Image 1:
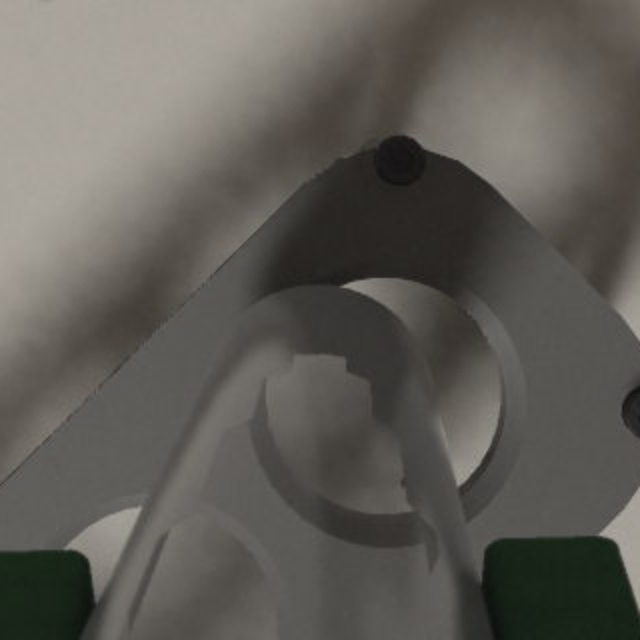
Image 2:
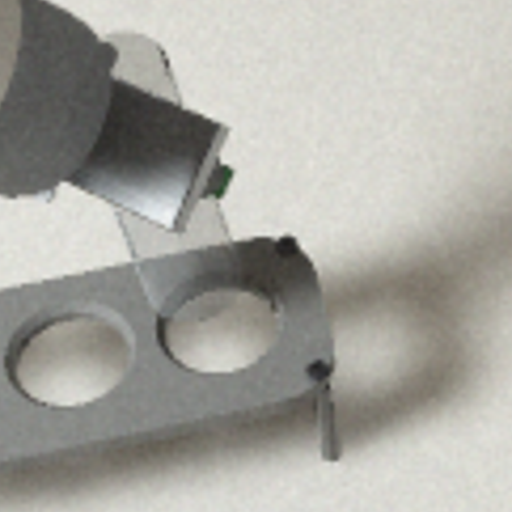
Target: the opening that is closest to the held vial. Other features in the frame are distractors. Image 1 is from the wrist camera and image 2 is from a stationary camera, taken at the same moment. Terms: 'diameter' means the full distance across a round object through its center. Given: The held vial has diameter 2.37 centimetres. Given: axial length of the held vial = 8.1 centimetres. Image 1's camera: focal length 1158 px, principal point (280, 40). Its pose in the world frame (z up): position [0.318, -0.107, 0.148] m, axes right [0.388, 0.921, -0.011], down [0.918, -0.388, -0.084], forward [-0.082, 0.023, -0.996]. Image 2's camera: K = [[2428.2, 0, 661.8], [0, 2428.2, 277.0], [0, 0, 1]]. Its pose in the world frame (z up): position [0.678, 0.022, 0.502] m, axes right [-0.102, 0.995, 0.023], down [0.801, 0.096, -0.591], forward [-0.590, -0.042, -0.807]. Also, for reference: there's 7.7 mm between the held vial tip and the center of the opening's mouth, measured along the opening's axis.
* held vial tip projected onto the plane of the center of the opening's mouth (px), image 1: (318, 380)
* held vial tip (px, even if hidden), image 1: (319, 395)
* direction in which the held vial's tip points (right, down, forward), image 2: [0.06, 0.56, 0.83]
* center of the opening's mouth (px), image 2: (220, 322)
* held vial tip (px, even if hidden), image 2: (196, 283)
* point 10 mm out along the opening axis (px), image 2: (215, 298)
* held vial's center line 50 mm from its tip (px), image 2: (147, 159)
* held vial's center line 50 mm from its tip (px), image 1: (295, 631)
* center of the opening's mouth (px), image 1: (386, 403)
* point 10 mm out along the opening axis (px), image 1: (394, 425)
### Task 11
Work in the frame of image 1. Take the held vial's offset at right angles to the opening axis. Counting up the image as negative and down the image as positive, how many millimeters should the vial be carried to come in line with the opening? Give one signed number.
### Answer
+3 mm
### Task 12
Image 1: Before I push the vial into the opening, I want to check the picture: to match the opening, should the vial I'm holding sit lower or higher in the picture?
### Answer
lower
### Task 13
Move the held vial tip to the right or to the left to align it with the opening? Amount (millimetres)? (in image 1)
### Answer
right, 8 mm
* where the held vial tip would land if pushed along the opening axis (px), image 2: (200, 302)
